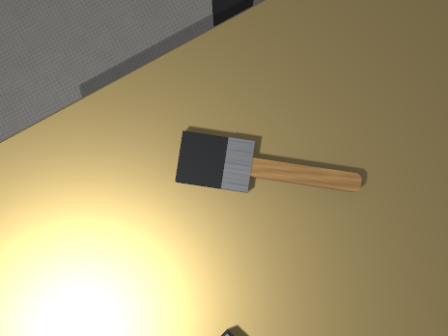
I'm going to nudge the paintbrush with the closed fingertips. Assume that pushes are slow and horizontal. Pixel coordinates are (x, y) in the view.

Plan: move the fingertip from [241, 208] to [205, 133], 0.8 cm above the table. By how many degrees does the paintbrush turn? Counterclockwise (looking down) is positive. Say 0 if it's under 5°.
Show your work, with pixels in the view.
In the view, it goes mostly up.
The center of mass is at [249, 167].
The push's line passes left of the center of mass.
Pushing up, left of the center of mass, turns it clockwise.
Answer: -27
